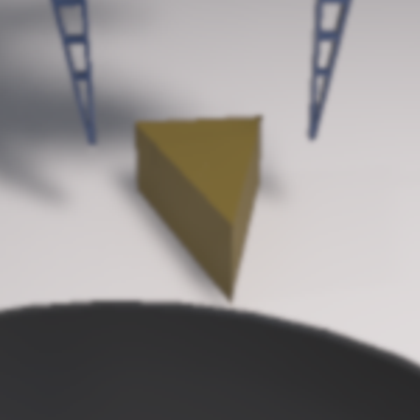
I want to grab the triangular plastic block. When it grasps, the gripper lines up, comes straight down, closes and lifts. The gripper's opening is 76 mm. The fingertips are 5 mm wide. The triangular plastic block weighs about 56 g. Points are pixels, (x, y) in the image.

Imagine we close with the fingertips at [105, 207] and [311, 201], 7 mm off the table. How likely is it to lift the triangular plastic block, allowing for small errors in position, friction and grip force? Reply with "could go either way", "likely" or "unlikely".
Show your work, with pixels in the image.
Way in: clear.
The fingers overlap it by 22 mm from their tips.
Width at the pads: 33 mm
Once gripped, the pads press on it about 15° from head-on.
Weight: about 56 g
Center of mass: [208, 185], 1 mm horizontally from the middle of where it's gripped
The pads can hold that.
Answer: likely
